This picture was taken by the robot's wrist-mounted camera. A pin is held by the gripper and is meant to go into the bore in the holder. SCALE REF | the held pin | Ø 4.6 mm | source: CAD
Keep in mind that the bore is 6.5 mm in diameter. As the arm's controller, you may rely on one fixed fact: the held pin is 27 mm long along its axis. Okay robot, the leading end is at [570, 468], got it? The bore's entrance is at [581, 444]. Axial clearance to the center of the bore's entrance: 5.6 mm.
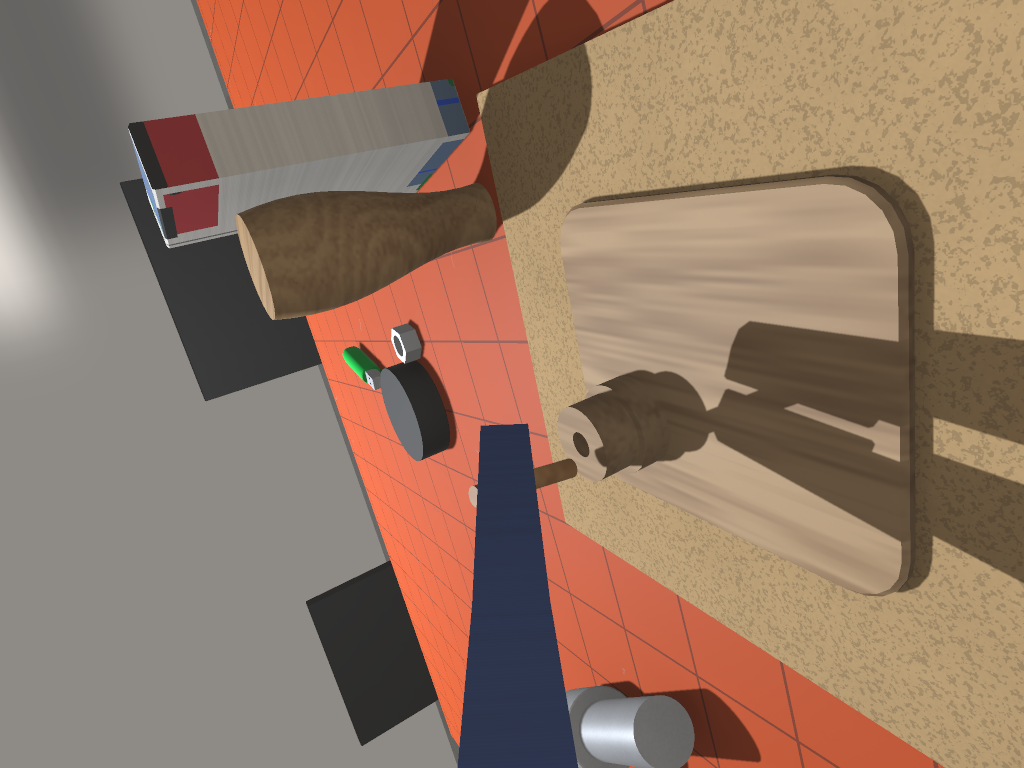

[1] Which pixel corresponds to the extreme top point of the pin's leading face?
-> [567, 458]
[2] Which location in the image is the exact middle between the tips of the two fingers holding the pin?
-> [505, 460]
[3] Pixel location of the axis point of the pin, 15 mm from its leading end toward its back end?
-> [520, 483]
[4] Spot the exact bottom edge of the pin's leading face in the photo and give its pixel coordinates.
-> [574, 477]
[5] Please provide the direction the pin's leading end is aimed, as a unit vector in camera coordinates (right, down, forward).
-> [0.79, -0.14, 0.60]
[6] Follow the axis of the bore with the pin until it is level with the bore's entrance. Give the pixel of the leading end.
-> [589, 458]
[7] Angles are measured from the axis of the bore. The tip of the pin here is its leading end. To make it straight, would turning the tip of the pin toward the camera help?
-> Yes
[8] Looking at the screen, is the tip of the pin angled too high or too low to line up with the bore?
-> Too low
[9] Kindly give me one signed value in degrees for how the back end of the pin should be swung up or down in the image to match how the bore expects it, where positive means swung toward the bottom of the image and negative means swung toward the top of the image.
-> +7°
